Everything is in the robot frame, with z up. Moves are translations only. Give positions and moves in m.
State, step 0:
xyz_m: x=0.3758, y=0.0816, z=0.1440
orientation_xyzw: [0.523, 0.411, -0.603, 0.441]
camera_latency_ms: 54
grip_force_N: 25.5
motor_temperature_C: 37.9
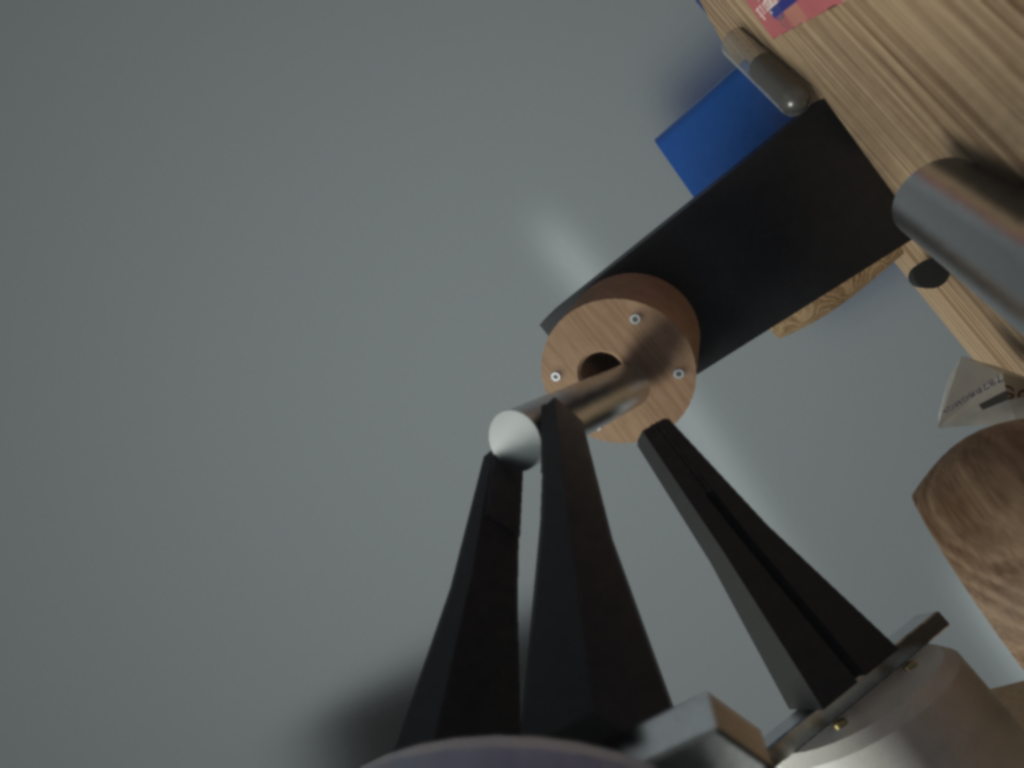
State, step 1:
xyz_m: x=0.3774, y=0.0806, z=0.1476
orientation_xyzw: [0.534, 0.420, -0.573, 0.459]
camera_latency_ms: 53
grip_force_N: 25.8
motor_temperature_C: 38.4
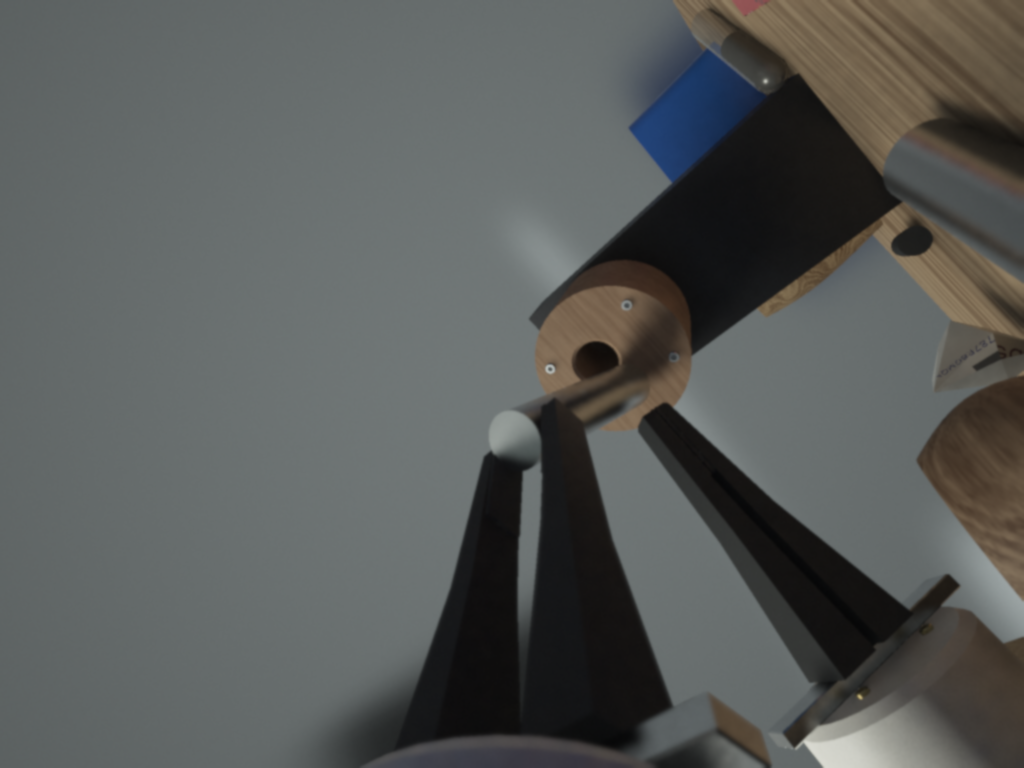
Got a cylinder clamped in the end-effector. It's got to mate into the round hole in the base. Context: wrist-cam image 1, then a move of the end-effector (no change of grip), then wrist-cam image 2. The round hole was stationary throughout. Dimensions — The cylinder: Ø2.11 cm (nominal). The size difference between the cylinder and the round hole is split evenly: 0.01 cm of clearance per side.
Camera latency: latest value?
53 ms
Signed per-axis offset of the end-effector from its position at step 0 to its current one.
x=0.0016, y=-0.0010, z=0.0036
